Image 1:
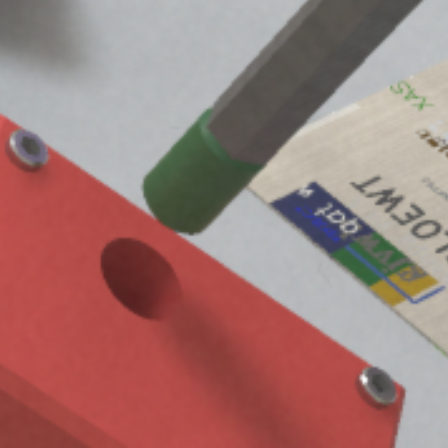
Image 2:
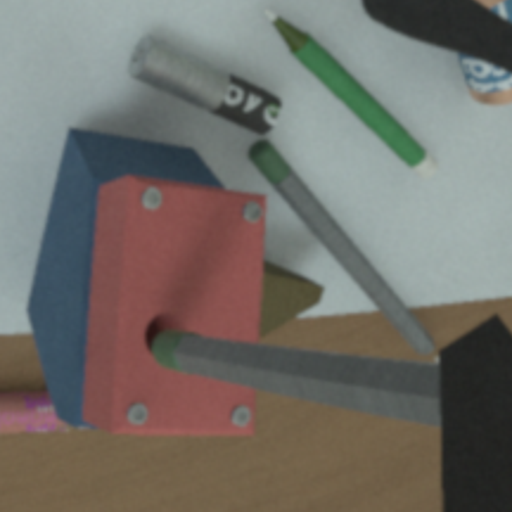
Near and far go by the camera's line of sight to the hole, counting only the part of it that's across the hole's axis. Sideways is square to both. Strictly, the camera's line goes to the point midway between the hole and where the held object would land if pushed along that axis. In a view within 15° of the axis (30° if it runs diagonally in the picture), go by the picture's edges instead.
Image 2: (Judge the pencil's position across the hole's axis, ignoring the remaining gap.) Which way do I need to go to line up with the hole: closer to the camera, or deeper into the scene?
Deeper into the scene.
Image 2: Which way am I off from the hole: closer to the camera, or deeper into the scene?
Closer to the camera.
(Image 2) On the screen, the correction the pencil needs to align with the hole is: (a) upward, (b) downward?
(a) upward
